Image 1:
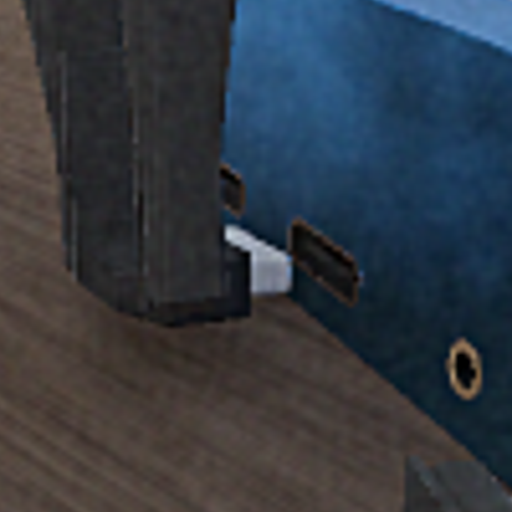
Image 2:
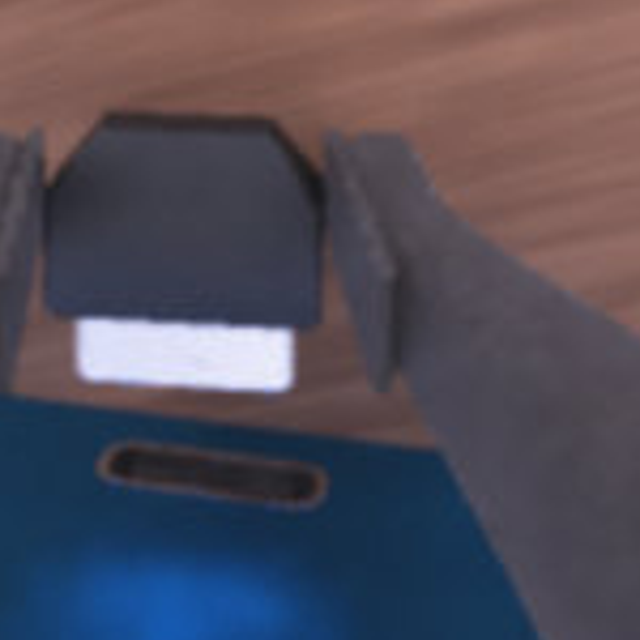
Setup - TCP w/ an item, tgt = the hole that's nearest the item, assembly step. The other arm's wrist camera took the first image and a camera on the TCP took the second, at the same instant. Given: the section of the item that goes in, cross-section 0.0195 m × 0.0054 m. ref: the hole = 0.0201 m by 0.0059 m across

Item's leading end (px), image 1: [260, 258]
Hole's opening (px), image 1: [323, 260]
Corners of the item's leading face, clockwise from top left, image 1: [231, 225], [291, 255], [291, 294], [231, 260]
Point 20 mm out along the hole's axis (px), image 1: [195, 275]
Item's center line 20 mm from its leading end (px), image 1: [124, 274]
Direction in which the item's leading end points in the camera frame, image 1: [0.95, -0.12, 0.30]
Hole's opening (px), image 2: [211, 473]
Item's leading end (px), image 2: [184, 372]
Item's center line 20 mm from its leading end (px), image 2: [186, 163]
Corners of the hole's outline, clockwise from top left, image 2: [117, 444], [322, 471], [312, 505], [100, 476]
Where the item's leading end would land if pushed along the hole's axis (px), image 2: [184, 483]
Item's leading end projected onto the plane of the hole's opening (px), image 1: [331, 250]
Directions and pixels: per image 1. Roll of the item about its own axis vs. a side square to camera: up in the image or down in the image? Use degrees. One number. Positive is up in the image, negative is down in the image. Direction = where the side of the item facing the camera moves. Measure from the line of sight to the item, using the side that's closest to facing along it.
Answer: -16
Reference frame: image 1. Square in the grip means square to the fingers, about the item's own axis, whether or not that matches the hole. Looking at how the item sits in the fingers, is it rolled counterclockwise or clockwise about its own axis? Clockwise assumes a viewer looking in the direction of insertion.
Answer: Clockwise
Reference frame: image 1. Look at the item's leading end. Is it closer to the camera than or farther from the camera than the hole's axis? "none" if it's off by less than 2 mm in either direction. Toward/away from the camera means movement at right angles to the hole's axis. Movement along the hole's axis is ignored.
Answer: Closer
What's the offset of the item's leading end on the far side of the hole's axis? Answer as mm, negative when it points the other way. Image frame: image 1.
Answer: -2.8
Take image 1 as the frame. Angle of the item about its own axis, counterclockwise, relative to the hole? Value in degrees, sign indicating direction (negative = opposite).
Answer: 7
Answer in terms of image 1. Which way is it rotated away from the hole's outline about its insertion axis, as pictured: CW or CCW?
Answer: CCW
